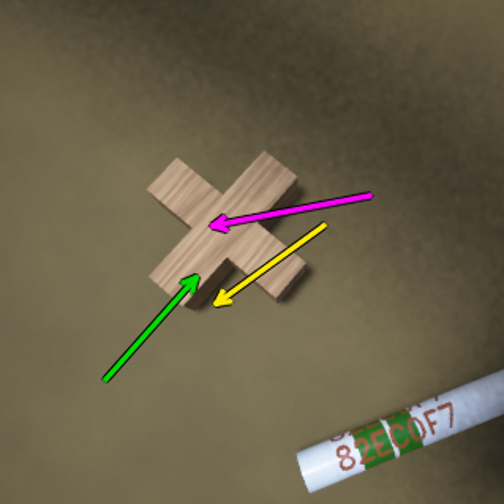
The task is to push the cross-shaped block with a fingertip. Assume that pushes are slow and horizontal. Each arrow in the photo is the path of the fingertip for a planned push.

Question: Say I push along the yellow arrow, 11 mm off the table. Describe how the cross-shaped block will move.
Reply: It slides, and turns clockwise by about 55° (seen from above).
